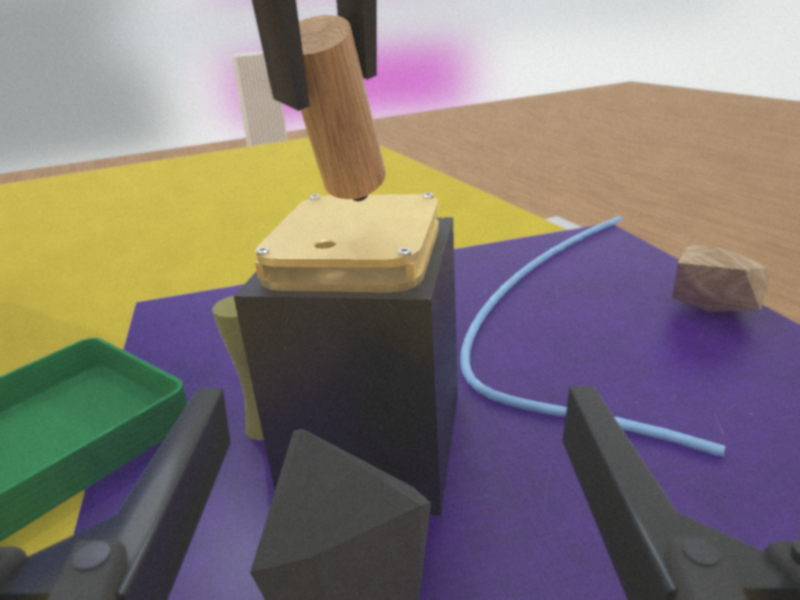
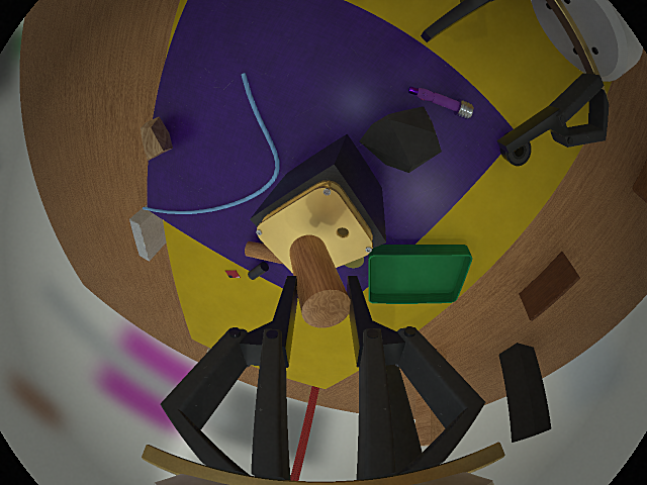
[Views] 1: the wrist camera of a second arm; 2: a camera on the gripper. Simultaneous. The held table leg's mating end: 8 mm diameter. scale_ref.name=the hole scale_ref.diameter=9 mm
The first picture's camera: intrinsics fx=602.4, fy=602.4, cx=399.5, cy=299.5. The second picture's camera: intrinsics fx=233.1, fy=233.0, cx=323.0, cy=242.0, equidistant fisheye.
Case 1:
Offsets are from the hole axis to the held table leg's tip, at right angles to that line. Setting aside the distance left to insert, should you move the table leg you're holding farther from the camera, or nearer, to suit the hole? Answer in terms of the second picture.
Nearer
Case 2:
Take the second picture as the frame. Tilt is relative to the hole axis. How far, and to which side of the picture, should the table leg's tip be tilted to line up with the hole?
17.9° to the right
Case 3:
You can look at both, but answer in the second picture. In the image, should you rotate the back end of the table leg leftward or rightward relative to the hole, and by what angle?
Leftward, 17.9°
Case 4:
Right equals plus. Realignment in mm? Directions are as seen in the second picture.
24.1 mm
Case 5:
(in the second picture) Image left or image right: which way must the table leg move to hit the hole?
Image right
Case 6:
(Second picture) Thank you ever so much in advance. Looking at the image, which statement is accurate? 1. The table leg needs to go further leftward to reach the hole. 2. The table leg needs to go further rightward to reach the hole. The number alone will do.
2
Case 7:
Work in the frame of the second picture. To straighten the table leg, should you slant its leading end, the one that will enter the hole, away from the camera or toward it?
toward
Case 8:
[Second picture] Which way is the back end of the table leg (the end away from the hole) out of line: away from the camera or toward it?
Toward it
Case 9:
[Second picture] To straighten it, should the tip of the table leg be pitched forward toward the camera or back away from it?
The tip should be pitched forward toward the camera.
